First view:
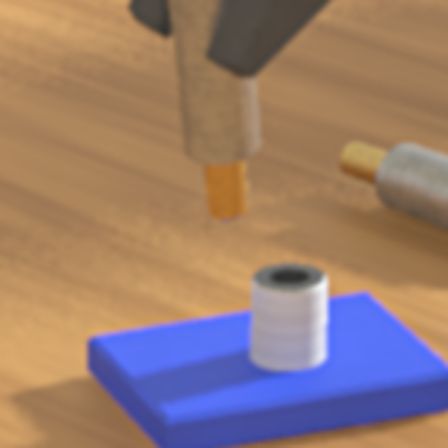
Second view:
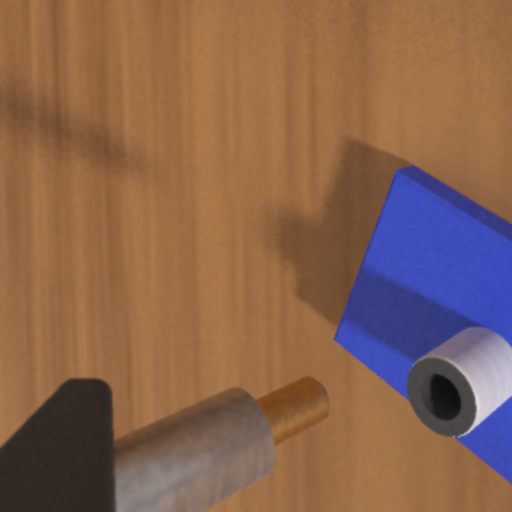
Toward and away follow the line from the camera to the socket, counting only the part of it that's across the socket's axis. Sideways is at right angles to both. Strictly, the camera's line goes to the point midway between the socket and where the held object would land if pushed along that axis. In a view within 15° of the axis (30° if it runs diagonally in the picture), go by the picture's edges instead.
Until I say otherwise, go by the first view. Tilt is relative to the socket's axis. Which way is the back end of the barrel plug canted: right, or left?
It's canted left.
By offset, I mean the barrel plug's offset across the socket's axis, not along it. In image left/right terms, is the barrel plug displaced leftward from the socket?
Yes
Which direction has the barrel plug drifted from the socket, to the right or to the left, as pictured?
It has drifted to the left.
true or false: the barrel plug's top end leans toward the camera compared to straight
true
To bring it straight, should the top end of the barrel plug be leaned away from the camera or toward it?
Lean it 10 degrees away from the camera.
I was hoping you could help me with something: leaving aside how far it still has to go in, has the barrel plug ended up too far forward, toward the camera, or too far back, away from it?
forward
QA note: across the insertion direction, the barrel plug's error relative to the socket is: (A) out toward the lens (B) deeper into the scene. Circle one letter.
A
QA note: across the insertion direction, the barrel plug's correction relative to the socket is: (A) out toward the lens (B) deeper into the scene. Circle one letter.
B
